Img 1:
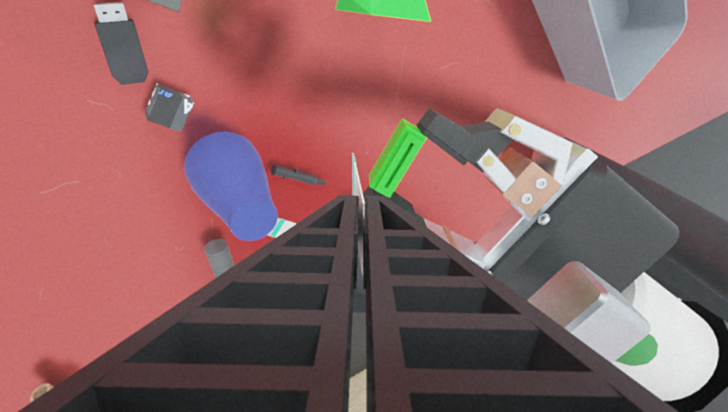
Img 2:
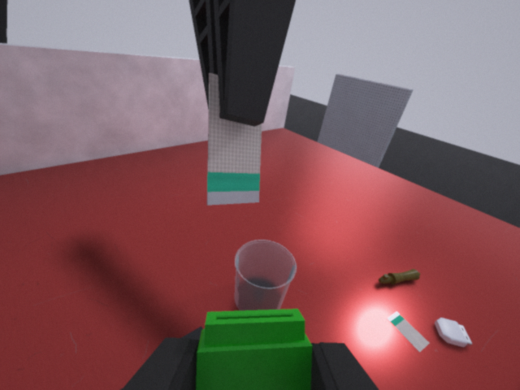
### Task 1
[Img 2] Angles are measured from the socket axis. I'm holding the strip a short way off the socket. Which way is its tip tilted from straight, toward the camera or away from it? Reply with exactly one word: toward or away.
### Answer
away
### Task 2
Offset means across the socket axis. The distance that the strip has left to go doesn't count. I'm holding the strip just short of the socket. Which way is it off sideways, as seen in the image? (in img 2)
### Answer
Left.
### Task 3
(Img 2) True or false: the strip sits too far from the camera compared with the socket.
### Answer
True
